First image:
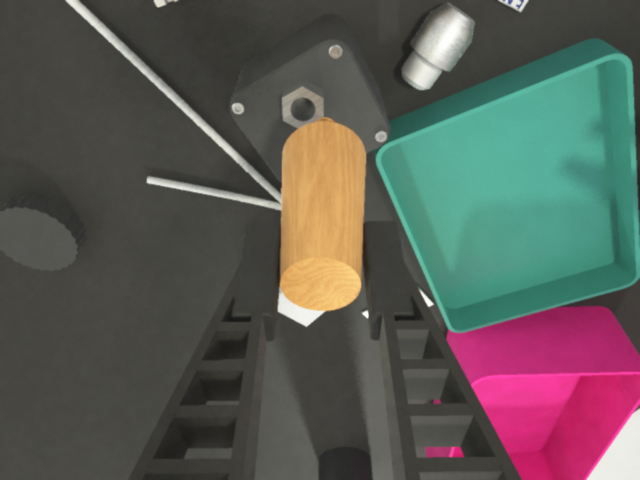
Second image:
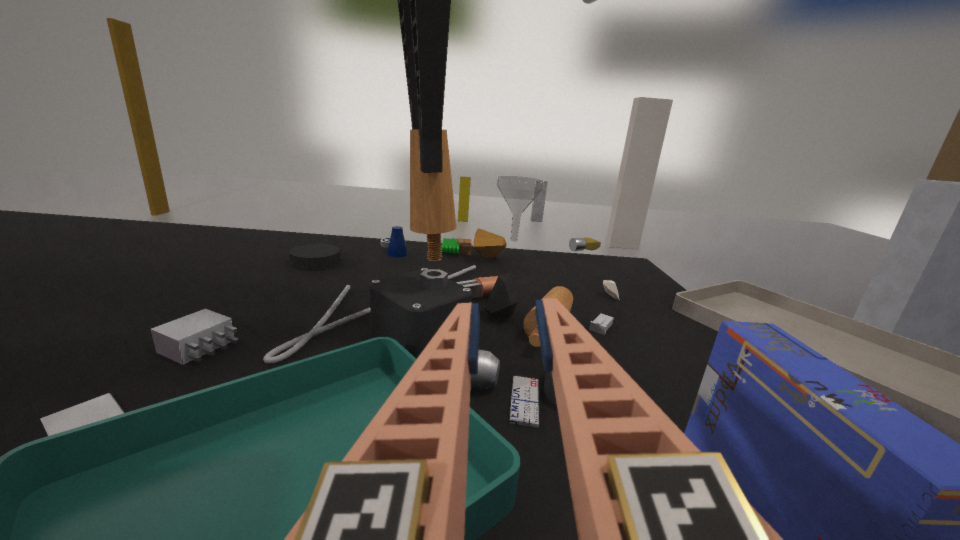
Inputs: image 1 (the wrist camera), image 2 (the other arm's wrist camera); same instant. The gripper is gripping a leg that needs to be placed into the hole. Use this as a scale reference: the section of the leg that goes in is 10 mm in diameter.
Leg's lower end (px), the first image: (324, 128)
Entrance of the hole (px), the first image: (302, 109)
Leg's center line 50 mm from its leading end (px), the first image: (322, 209)
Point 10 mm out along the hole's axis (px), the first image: (302, 120)
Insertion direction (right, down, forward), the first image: [0.00, -0.63, 0.78]
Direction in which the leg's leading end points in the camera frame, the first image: [0.02, -0.69, 0.72]
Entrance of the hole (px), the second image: (434, 273)
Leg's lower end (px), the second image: (434, 258)
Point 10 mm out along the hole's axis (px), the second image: (434, 260)
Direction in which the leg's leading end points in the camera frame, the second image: [0.01, 0.94, 0.35]
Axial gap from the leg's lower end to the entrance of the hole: 14.2 mm
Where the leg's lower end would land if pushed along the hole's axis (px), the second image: (434, 278)
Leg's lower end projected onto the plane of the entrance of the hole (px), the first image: (324, 112)

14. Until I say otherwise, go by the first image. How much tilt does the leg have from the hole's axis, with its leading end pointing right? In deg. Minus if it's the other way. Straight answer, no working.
1

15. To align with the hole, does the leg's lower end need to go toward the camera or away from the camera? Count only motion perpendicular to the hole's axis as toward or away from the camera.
Toward

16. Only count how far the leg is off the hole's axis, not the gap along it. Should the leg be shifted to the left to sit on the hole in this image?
Yes

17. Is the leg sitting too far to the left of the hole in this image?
No

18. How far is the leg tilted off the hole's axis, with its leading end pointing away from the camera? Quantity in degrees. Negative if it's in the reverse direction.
-5

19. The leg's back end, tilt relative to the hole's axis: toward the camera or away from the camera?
Away
